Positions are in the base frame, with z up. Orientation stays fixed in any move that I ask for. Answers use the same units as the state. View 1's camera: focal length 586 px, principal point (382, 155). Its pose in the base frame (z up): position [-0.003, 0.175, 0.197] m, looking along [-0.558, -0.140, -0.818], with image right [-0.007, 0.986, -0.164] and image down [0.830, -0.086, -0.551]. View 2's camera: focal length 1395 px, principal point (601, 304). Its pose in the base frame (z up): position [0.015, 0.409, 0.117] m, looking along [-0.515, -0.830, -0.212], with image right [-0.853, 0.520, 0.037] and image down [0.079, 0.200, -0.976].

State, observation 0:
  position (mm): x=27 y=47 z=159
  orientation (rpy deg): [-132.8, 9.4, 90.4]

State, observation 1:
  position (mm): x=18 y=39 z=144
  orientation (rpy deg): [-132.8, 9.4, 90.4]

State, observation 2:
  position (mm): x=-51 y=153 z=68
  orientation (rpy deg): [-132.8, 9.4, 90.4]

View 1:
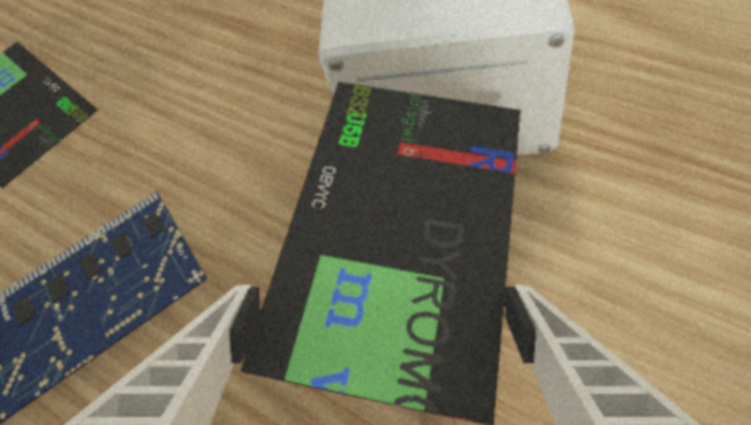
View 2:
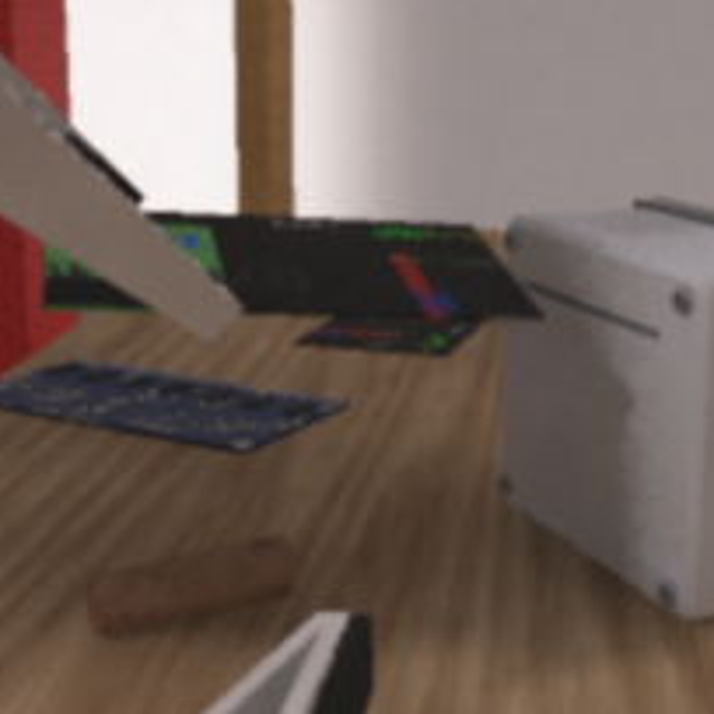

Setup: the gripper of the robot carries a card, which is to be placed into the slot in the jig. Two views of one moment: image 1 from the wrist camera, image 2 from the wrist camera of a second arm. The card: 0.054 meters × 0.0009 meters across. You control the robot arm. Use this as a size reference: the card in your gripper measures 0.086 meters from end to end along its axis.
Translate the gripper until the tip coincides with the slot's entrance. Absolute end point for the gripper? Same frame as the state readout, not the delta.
x=-68 y=157 z=59

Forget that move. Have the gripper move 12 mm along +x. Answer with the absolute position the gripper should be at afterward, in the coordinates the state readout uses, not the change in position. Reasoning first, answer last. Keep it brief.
Now at x=-51 y=153 z=68
Move by x=12 y=0 z=0
x: -51 + 12 = -39
y: 153 + 0 = 153
z: 68 + 0 = 68
So: x=-39 y=153 z=68

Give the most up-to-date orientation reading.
[-132.8, 9.4, 90.4]
